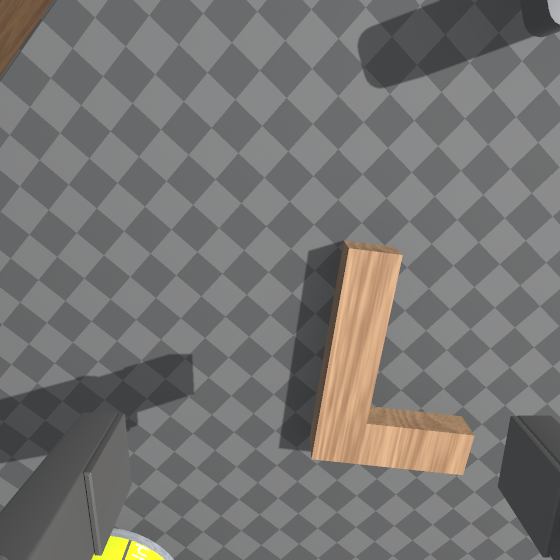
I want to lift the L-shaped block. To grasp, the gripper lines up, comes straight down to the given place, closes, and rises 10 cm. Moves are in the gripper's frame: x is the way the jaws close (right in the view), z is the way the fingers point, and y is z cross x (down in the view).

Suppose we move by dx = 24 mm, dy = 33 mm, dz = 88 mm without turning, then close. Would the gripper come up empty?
No

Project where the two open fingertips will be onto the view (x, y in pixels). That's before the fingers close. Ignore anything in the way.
(252, 383) and (451, 384)

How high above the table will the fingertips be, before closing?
12 mm
